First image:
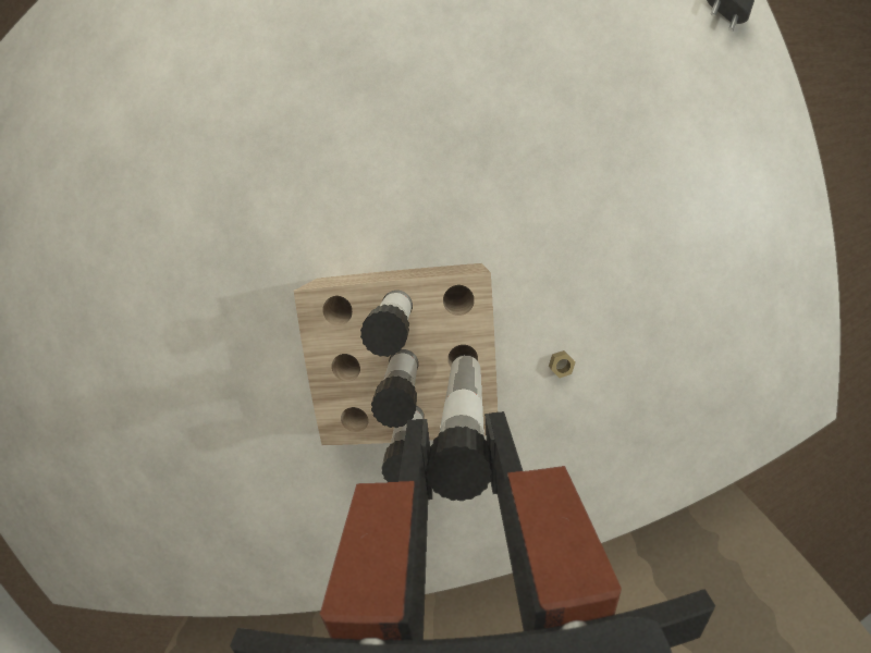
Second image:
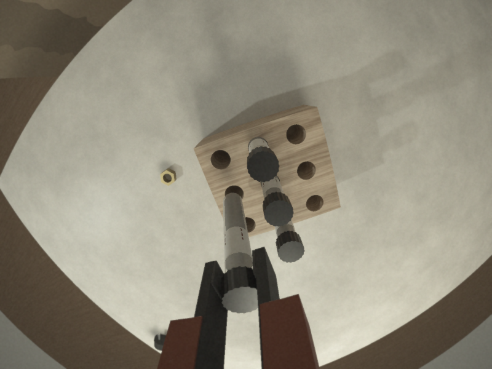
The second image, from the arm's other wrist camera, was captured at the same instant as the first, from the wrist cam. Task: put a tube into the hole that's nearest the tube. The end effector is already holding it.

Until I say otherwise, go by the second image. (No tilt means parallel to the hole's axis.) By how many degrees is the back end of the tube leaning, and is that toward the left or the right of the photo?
5°, toward the right.

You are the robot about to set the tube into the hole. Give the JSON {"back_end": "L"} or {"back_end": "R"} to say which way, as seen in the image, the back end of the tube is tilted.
{"back_end": "R"}

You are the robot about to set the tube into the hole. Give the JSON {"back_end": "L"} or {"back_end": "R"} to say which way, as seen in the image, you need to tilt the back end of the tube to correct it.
{"back_end": "L"}
